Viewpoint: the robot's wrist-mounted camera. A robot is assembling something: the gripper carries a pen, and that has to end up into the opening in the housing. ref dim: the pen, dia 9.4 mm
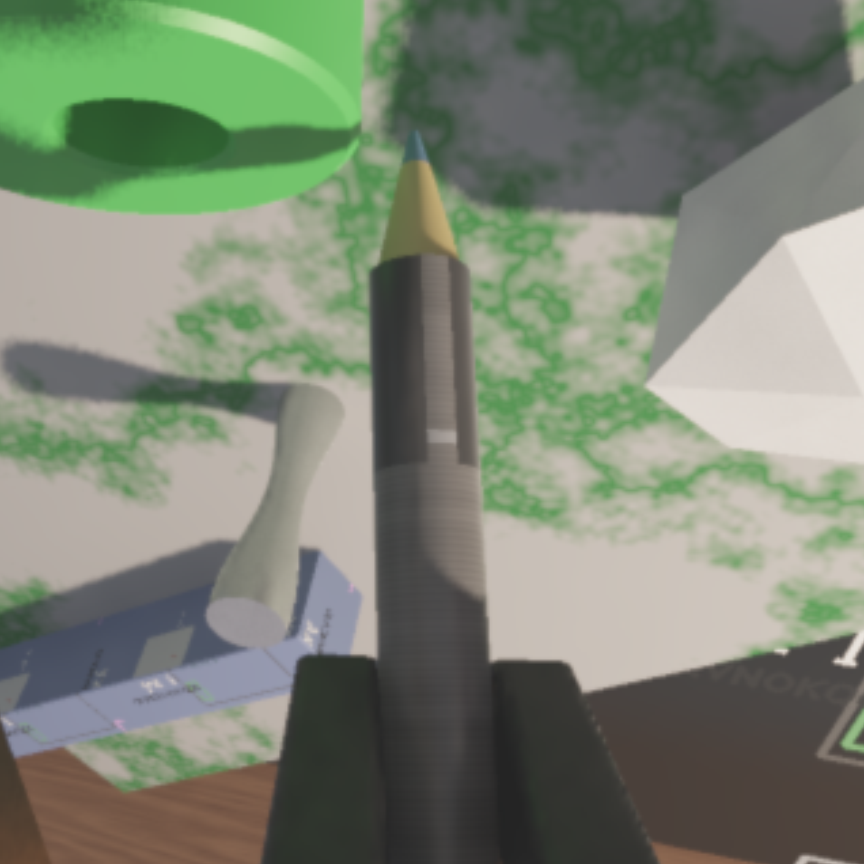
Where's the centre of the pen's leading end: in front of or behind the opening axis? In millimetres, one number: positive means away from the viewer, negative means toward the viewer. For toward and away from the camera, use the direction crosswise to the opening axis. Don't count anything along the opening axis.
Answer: -5

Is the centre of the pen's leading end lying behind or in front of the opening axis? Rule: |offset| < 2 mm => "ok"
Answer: In front

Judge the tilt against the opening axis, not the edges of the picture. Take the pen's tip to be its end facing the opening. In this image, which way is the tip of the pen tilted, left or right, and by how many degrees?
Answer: Left, 2 degrees

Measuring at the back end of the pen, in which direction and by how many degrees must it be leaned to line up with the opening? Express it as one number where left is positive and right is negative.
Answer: +2°

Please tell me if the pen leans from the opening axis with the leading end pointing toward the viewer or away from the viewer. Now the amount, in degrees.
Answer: 6 degrees away

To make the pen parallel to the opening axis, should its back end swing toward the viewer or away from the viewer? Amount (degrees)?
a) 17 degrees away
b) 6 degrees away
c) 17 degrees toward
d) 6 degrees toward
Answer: b

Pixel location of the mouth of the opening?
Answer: [141, 141]

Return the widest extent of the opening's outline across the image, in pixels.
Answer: 177

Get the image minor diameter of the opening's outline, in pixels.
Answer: 70

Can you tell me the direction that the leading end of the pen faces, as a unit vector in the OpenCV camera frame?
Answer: [-0.01, -0.95, 0.30]

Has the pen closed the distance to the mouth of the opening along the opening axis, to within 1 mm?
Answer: Yes

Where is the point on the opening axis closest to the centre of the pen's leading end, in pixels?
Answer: [141, 143]

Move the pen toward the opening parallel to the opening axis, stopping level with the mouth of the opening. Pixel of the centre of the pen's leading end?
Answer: [413, 131]
